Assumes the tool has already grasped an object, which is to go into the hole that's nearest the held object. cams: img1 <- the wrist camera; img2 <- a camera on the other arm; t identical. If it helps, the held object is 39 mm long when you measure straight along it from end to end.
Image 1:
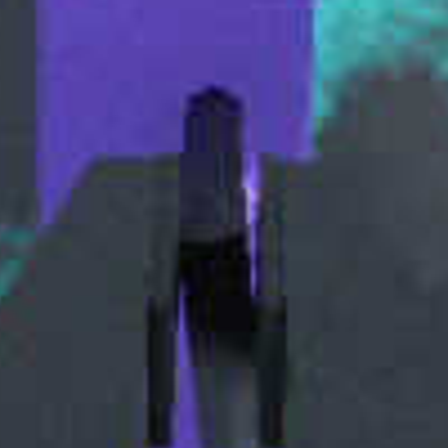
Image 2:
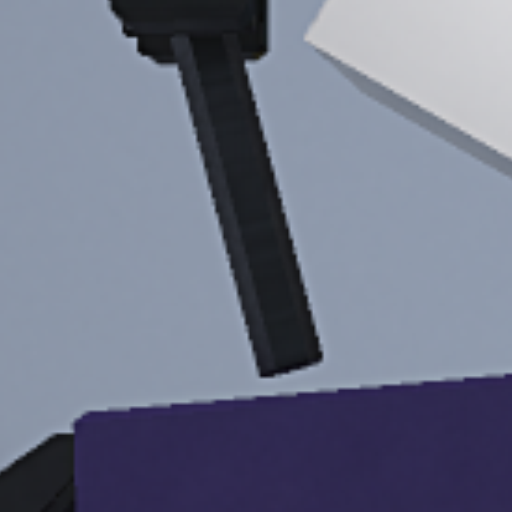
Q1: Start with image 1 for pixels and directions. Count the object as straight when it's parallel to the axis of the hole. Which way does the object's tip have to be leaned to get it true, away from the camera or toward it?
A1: Toward
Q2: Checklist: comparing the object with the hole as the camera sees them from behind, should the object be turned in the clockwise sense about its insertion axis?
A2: Yes
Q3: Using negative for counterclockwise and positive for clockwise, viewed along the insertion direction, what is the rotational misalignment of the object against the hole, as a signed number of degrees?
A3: -8°
